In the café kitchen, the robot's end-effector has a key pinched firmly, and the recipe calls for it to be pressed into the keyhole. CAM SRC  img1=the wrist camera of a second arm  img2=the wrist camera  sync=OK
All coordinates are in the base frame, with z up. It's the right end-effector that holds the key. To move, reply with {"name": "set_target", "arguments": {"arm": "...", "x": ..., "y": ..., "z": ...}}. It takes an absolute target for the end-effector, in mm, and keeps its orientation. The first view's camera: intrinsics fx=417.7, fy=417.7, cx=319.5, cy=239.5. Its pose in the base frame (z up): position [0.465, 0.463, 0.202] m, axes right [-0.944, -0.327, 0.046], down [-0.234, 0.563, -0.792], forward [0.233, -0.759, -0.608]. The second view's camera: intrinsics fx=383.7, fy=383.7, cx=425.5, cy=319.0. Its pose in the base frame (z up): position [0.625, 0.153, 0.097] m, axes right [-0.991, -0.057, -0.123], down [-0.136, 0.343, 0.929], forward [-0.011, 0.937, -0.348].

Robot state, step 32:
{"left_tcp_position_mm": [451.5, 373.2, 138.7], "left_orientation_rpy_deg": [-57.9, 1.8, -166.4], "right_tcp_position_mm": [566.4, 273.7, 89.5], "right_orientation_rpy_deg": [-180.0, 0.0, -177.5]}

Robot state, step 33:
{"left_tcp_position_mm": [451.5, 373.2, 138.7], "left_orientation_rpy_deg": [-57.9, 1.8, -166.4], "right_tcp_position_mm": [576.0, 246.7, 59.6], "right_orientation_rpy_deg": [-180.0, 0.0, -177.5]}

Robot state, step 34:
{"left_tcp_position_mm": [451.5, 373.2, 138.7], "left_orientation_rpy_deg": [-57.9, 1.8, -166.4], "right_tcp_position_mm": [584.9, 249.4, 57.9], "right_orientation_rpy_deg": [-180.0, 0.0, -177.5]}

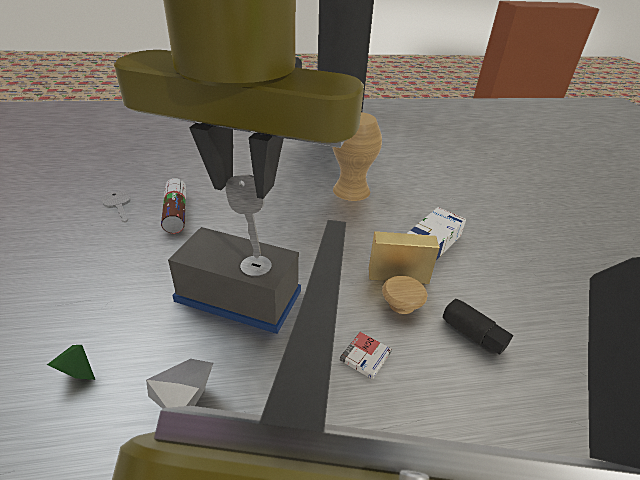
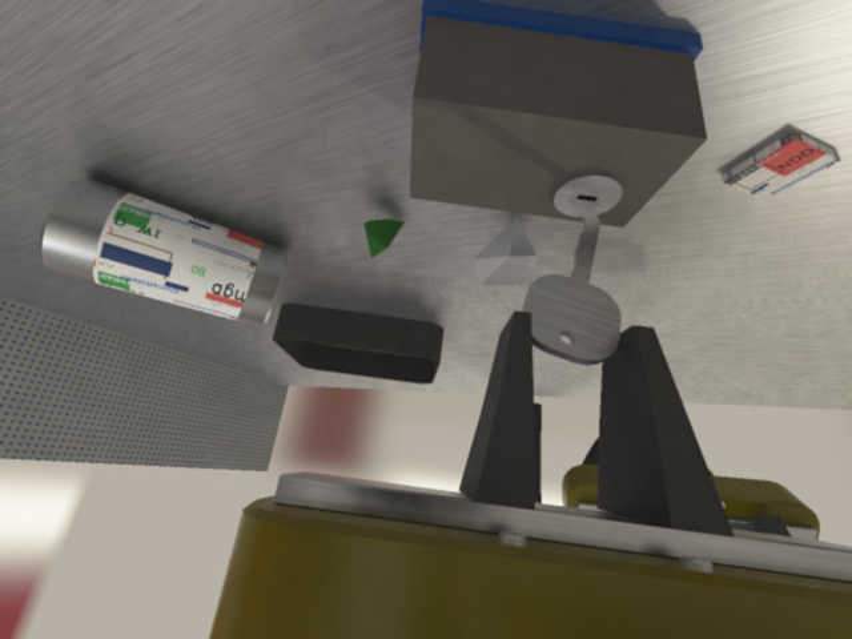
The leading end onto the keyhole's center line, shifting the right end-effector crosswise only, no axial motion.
{"name": "set_target", "arguments": {"arm": "right", "x": 586.2, "y": 249.7, "z": 57.9}}
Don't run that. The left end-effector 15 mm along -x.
{"name": "set_target", "arguments": {"arm": "left", "x": 436.5, "y": 373.2, "z": 138.7}}
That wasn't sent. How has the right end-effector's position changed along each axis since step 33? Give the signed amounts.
[8.9, 2.7, -1.7]
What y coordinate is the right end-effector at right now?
249.4
